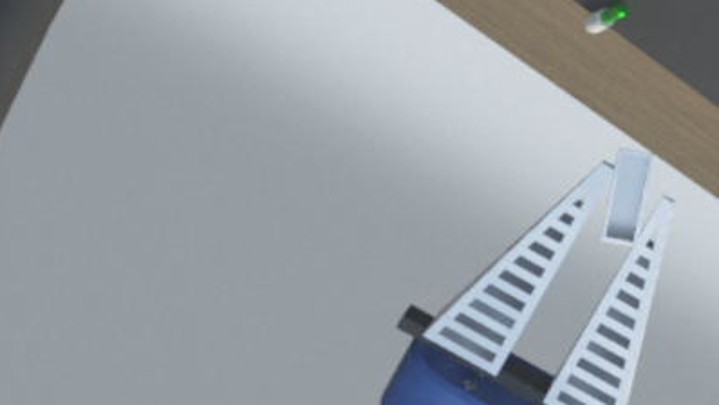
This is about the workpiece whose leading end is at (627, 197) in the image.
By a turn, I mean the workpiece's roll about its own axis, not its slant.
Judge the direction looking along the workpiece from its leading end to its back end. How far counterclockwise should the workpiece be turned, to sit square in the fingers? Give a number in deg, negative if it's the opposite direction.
-19
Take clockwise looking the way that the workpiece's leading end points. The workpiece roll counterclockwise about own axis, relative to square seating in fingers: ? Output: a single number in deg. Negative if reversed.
-19
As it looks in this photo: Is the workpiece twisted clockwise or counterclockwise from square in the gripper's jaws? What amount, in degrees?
19 degrees counterclockwise
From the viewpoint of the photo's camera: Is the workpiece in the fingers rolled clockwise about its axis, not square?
No
